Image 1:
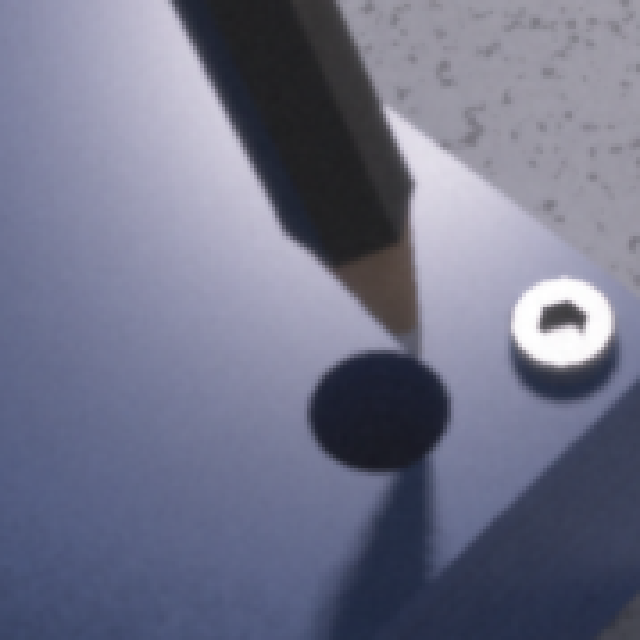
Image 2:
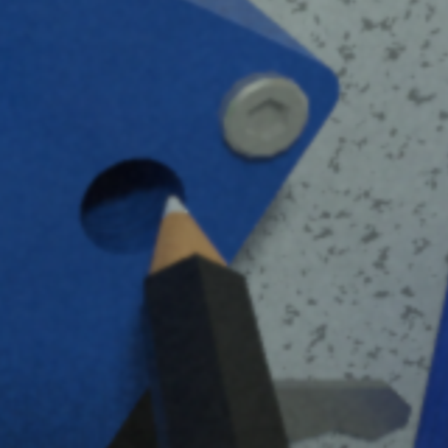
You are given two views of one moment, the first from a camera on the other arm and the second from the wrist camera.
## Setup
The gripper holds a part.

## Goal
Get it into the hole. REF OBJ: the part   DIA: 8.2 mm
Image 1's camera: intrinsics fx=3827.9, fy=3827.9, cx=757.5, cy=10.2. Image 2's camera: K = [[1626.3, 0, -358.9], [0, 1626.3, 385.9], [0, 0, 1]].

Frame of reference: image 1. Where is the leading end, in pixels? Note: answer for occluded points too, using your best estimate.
[416, 352]
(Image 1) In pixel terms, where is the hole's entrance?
[379, 410]
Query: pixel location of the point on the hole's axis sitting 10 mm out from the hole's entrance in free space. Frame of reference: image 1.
[372, 326]
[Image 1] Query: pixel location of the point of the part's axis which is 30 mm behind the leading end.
[291, 81]
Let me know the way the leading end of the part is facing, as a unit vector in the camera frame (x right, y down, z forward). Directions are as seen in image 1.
[0.16, 0.57, 0.81]
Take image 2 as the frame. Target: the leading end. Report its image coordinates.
[172, 201]
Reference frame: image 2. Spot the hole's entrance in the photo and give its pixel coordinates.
[132, 207]
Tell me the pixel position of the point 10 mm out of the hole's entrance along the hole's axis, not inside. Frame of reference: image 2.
[165, 255]
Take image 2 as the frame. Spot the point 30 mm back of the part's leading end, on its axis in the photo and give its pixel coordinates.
[211, 399]
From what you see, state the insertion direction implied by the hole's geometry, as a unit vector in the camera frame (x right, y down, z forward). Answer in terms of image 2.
[0.00, -0.48, 0.88]
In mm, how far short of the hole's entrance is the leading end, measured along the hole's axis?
4.3 mm
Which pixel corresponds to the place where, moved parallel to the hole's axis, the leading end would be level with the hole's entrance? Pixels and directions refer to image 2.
[157, 181]
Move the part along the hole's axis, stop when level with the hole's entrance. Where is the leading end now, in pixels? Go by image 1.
[419, 388]
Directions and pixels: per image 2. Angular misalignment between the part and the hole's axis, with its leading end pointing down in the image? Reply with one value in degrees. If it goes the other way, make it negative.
-4
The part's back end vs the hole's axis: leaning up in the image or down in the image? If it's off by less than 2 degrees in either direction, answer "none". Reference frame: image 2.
down
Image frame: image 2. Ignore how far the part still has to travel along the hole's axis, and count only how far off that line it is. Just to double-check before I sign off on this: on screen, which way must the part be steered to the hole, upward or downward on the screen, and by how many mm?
Downward, 2.3 mm
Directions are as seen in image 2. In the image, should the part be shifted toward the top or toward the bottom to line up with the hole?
Toward the bottom
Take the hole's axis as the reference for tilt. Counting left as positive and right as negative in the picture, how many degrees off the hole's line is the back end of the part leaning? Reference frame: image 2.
11°
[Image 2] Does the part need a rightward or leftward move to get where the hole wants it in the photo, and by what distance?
Leftward, 1.8 mm
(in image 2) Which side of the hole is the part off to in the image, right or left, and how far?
Right, 1.8 mm
